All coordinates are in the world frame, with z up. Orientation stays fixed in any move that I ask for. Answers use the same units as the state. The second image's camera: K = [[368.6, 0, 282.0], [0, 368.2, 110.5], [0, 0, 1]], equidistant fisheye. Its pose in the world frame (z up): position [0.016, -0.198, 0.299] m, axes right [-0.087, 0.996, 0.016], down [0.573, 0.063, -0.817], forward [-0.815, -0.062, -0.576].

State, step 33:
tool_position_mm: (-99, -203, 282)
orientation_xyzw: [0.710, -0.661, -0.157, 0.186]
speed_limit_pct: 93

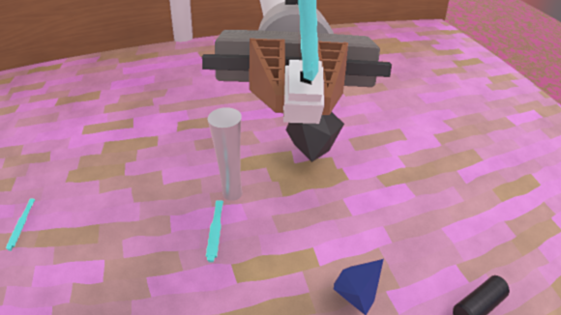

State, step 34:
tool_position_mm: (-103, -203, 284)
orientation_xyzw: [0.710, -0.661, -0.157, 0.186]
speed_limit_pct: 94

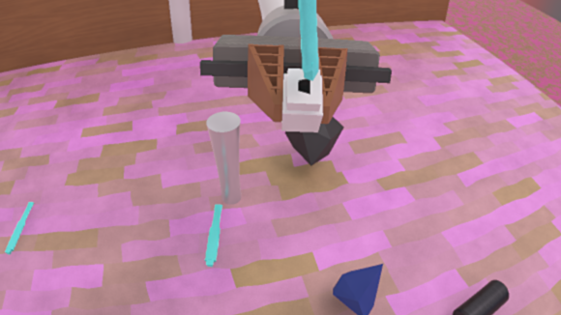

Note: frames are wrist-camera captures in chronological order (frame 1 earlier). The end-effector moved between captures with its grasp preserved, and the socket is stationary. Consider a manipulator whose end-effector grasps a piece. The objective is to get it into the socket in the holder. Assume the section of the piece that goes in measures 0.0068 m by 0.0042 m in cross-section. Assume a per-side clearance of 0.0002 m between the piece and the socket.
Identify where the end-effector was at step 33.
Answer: (-99, -203, 282)
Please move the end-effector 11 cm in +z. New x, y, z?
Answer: (-103, -203, 394)
